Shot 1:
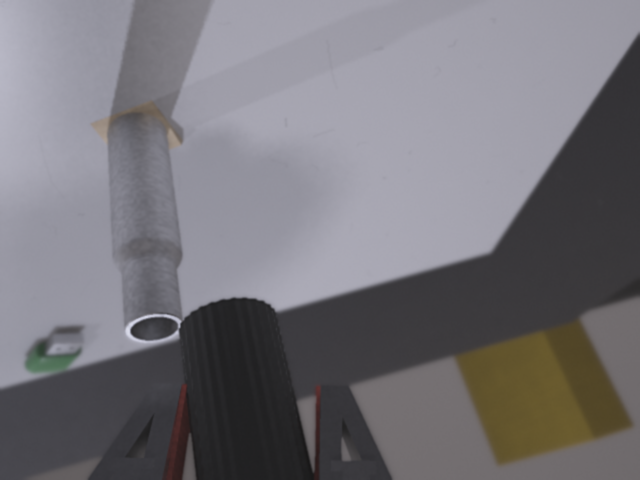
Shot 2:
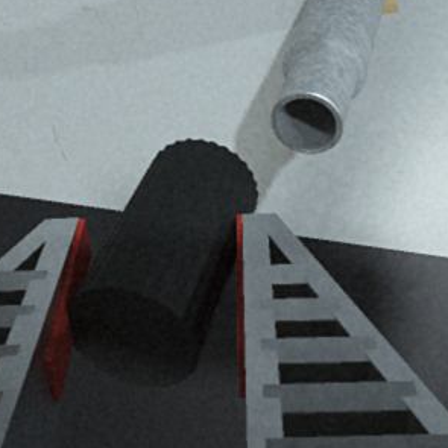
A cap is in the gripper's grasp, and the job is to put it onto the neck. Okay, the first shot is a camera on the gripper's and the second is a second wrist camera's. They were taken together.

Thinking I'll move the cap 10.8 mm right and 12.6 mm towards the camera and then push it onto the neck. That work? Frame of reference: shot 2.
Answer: Yes. It's already straight, so go ahead.
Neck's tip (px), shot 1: (154, 329)
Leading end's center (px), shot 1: (228, 324)
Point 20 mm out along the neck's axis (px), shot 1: (163, 430)
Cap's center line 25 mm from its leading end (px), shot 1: (253, 467)
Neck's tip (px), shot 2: (306, 124)
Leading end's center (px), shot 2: (203, 185)
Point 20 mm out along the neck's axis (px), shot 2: (279, 207)
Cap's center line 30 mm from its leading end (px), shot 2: (133, 333)
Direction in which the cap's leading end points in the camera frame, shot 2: [0.25, -0.56, 0.79]
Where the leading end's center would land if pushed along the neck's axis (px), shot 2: (216, 159)
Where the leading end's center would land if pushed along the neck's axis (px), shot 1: (222, 290)
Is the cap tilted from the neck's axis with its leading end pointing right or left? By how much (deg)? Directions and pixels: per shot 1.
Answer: 0 deg
